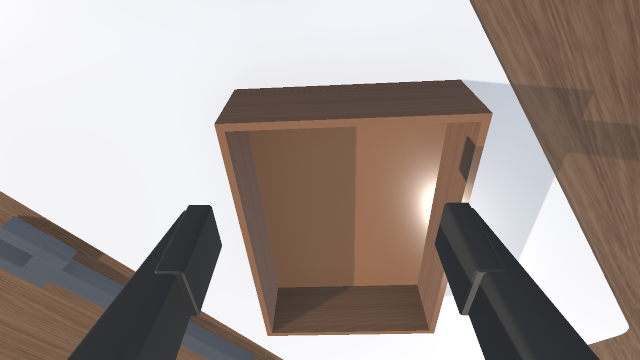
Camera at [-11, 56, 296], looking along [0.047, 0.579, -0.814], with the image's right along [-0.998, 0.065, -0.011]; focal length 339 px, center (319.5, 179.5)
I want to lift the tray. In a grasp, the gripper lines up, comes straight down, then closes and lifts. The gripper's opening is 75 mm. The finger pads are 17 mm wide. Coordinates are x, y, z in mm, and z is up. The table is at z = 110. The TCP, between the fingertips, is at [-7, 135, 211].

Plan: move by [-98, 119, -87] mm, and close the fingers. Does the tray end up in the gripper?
Yes.

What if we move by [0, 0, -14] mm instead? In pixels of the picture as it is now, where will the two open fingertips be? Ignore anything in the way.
[227, 201] and [428, 199]

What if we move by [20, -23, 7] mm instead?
[124, 187] and [385, 184]

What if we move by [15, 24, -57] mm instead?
[227, 186] and [372, 184]
